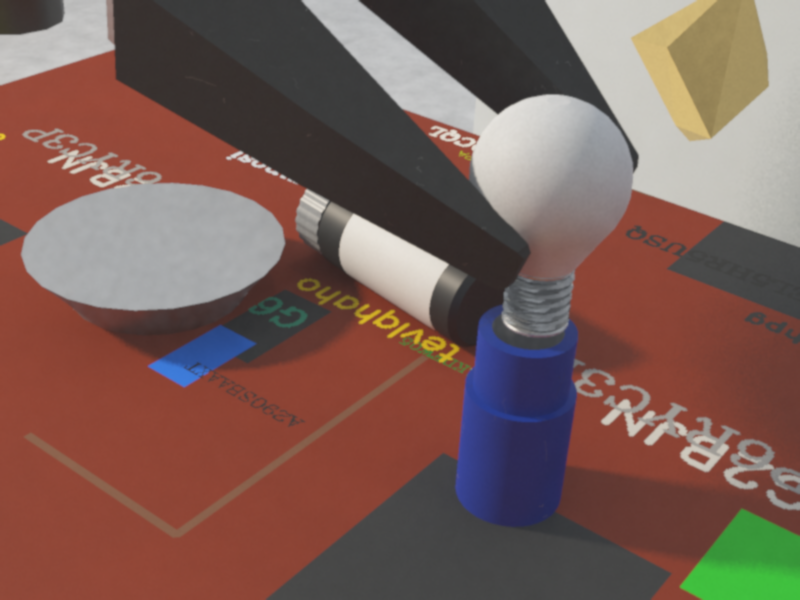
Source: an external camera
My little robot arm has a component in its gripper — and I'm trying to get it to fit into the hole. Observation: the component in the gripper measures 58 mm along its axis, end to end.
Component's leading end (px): [534, 321]
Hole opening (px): [528, 329]
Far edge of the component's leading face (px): [536, 306]
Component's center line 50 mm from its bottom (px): [555, 132]
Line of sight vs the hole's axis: 57 degrees
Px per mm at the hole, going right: 4.0
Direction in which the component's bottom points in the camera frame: [-0.03, 0.87, 0.50]
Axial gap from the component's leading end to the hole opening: 2.3 mm
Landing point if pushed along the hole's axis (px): [533, 329]

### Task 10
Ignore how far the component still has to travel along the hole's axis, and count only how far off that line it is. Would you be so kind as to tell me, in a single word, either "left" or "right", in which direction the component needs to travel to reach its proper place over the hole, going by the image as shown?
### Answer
left

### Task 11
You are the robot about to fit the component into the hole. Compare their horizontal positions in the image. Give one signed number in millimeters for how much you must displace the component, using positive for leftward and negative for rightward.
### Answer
+1.3 mm

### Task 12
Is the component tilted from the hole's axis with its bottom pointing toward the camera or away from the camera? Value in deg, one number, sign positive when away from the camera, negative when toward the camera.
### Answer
-2

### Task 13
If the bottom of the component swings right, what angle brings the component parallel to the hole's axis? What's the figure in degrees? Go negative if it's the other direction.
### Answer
-1
